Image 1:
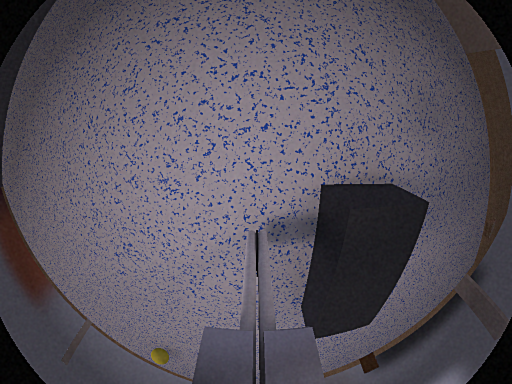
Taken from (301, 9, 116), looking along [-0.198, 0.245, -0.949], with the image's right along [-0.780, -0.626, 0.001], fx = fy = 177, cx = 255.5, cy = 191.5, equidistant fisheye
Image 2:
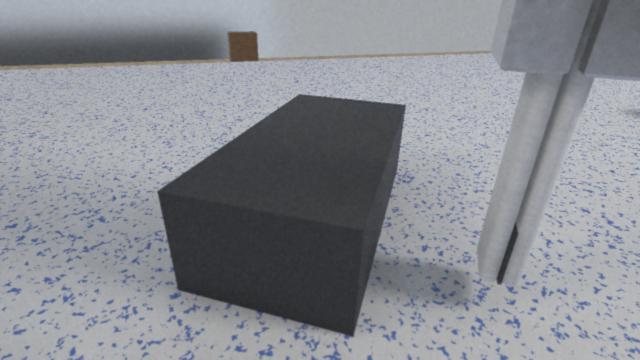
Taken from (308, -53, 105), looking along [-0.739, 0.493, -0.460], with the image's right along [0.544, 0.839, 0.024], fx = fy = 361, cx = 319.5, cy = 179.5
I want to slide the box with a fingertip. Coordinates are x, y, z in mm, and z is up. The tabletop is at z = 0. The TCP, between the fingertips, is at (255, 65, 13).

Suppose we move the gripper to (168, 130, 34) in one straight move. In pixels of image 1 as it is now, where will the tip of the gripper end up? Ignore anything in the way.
(284, 335)

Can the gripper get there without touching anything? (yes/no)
yes
